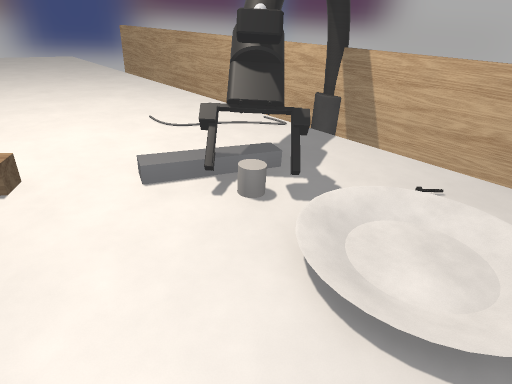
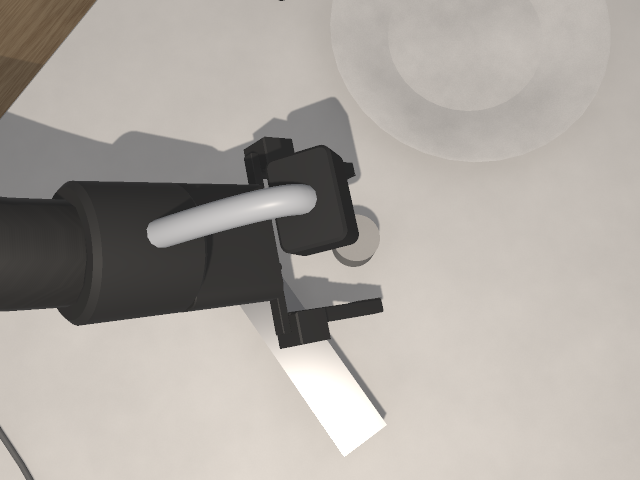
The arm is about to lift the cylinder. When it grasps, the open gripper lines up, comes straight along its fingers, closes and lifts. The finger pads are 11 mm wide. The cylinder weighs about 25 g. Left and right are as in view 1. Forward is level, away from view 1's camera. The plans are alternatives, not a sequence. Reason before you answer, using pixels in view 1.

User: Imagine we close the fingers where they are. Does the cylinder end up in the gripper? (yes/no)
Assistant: Open fingertips: [213, 168] and [291, 172]
Their height above the table: 28 mm
Way in: clear.
The fingers overlap it by 16 mm from their tips.
Width at the pads: 31 mm
Once gripped, the pads press on it head-on.
Weight: about 25 g
Center of mass: [251, 178]
The pads can hold that.
Answer: yes

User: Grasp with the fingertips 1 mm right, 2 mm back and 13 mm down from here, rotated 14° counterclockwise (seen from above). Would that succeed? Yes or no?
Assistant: Open fingertips: [214, 184] and [289, 180]
Their height above the table: 15 mm
Way in: clear.
The fingers overlap it by 30 mm from their tips.
Width at the pads: 31 mm
Once gripped, the pads press on it head-on.
Weight: about 25 g
Center of mass: [251, 178]
The pads can hold that.
Answer: Yes

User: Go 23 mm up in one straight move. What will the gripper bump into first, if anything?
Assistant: Path of the gripper's tip: [252, 170] to [253, 151]
Height above the table: 28 mm to 51 mm
Nothing is in the way.
Answer: Nothing
